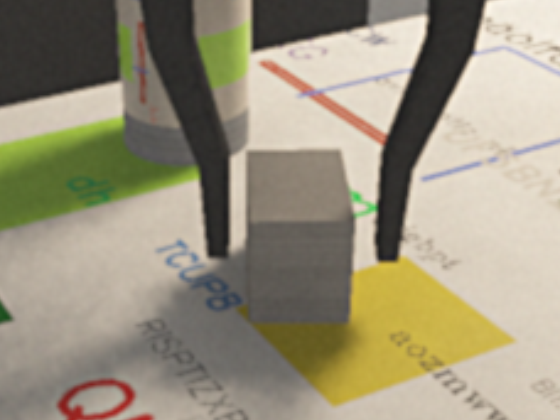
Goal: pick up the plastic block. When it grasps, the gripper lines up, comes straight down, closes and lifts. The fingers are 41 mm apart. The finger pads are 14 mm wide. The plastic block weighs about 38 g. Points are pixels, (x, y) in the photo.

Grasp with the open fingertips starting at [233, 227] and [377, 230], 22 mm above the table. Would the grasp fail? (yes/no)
no
